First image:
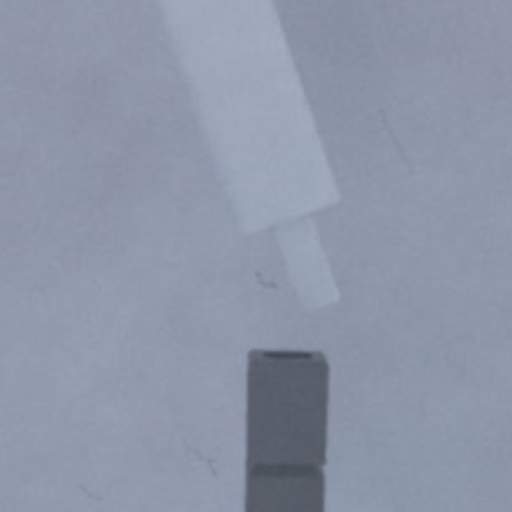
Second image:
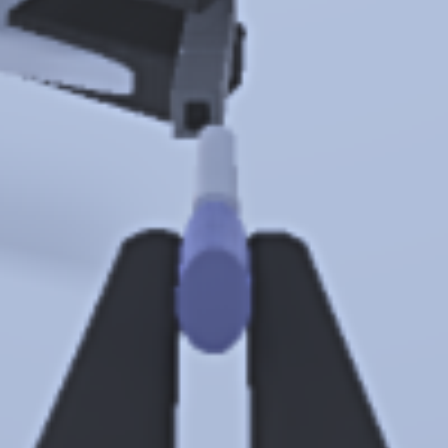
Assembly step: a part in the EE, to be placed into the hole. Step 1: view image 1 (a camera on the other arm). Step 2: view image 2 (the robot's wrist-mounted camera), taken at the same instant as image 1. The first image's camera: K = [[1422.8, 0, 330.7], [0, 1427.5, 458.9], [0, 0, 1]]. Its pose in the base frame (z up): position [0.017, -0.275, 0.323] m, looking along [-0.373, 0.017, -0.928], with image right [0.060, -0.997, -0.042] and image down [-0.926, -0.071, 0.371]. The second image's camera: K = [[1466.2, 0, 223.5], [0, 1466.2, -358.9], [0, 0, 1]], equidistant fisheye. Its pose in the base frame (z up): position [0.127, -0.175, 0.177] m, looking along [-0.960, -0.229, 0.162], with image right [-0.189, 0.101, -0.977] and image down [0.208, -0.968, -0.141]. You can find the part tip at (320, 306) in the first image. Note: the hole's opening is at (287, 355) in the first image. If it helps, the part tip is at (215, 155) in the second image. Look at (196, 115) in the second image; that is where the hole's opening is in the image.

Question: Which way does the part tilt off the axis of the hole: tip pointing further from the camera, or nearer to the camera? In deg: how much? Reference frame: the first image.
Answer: nearer, 2.5°
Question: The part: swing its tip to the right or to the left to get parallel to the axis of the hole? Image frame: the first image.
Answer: left
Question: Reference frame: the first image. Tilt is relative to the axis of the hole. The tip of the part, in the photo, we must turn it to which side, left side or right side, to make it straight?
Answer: left
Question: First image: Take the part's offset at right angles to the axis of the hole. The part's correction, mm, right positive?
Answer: -2.9 mm
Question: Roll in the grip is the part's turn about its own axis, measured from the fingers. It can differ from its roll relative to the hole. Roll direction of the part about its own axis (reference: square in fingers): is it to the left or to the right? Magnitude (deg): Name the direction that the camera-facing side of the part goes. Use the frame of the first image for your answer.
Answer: left, 1.0°
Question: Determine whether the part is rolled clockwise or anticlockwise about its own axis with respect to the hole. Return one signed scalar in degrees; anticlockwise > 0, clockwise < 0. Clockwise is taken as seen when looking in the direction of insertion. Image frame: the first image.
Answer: -1.0
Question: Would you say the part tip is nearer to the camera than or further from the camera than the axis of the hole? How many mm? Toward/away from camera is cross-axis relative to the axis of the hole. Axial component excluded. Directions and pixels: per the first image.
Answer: further, 2.7 mm
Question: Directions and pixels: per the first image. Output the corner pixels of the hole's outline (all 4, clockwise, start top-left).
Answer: (263, 351), (311, 352), (312, 359), (263, 357)
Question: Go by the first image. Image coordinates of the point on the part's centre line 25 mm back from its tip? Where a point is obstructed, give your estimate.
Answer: (226, 39)
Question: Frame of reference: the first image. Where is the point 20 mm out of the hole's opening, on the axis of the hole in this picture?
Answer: (294, 129)
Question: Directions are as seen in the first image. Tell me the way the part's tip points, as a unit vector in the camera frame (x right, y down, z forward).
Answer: [0.33, 0.92, 0.20]
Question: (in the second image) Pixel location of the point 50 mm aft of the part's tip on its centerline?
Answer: (214, 256)
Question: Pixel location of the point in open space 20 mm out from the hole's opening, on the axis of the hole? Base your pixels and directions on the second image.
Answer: (182, 206)
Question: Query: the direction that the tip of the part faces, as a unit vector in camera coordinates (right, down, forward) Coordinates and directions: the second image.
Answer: [0.00, 0.17, 0.98]
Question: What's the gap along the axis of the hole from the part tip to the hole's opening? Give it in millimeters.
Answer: 4.2 mm
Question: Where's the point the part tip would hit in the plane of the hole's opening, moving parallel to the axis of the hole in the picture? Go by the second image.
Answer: (218, 137)
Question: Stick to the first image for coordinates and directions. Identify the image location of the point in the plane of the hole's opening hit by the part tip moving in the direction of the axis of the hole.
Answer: (319, 350)
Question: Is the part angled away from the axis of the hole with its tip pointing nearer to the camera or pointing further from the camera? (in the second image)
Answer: further
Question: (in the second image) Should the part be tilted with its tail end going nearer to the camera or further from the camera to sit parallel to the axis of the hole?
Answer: further
